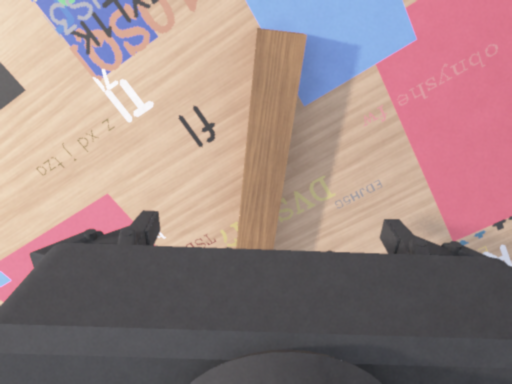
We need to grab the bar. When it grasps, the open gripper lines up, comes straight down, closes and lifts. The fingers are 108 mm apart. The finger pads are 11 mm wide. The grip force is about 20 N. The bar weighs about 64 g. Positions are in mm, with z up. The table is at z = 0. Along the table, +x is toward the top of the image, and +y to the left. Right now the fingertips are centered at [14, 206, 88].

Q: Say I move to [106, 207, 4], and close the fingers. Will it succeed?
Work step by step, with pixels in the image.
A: Open fingertips: [174, 9] and [360, 17]
Their height above the table: 4 mm
Way in: clear.
Between the pads: nothing. They close 3 mm to the side of it.
Answer: No.

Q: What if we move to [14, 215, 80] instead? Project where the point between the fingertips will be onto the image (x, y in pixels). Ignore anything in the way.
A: [252, 215]

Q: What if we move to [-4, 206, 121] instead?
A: [272, 302]

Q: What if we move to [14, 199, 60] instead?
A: [280, 196]

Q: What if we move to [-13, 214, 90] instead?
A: [254, 270]

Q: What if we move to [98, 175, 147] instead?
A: [421, 50]

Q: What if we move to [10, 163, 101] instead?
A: [364, 247]

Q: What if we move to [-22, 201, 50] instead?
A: [274, 240]
